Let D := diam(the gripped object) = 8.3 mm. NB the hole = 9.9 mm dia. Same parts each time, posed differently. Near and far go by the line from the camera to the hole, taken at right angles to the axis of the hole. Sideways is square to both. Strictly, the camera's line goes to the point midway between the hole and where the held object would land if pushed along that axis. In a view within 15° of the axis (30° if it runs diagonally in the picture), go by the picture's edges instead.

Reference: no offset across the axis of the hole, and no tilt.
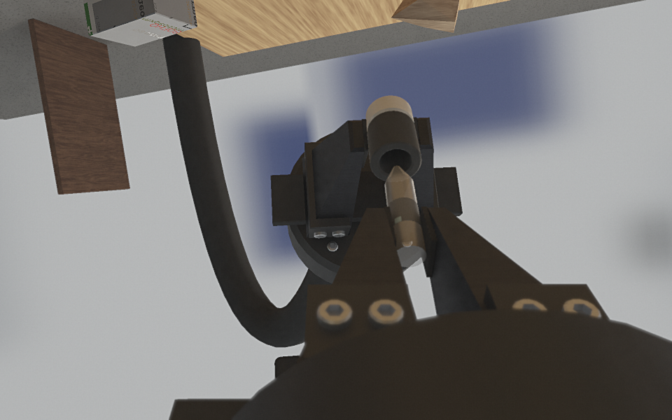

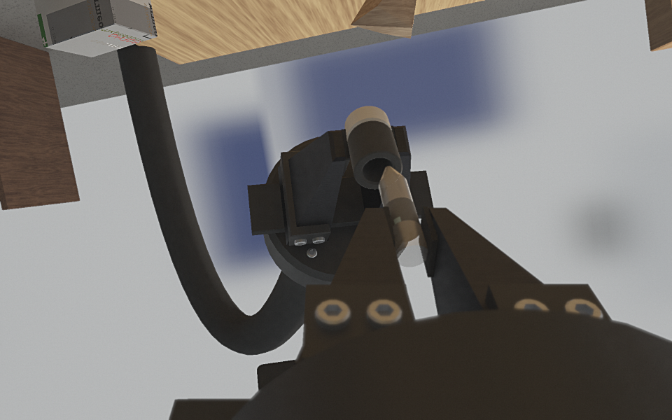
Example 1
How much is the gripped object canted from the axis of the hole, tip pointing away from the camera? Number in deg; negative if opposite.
0
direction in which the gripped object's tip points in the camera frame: [-0.10, -0.70, 0.71]

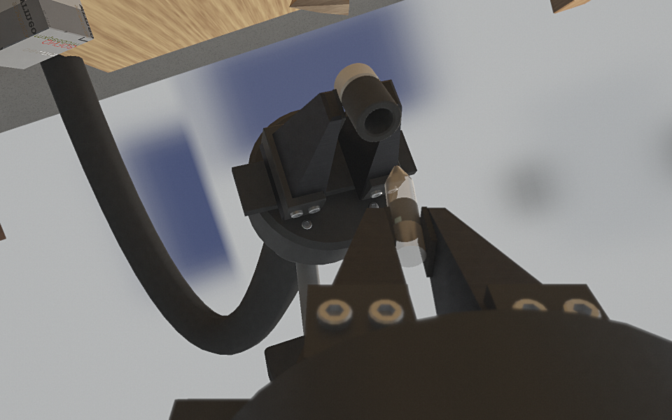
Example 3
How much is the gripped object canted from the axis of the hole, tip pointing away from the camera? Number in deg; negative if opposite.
8
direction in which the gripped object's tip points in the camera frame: [-0.01, -0.70, 0.71]

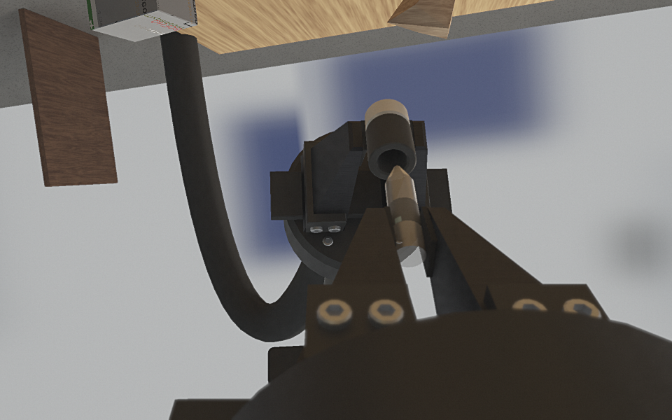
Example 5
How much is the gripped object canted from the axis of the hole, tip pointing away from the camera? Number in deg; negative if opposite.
0
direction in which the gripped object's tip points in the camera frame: [0.00, -0.70, 0.71]

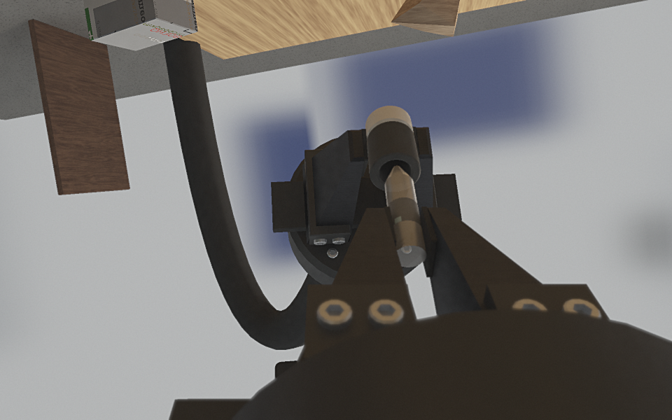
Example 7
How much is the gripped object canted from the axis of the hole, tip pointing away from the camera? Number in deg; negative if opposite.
0
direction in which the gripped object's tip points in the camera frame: [-0.01, -0.70, 0.71]

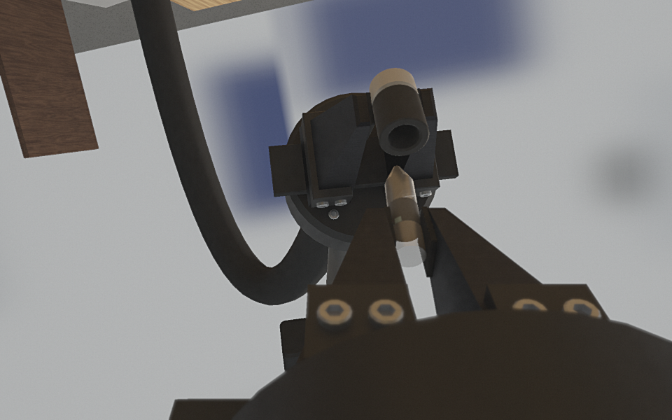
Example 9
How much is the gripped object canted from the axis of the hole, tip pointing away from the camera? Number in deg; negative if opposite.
7
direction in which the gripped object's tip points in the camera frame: [-0.01, -0.70, 0.71]

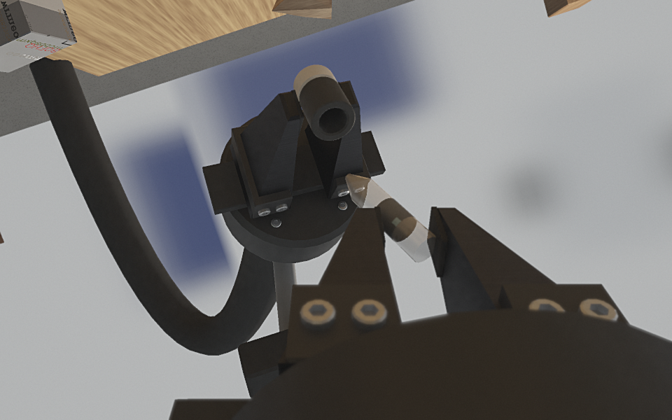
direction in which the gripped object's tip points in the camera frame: [-0.55, -0.58, 0.60]

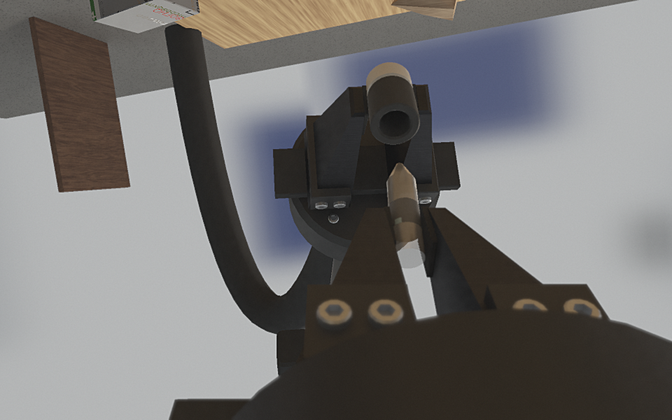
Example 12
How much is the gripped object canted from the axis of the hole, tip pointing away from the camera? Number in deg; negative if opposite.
-3
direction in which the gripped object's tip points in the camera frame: [0.02, -0.74, 0.67]
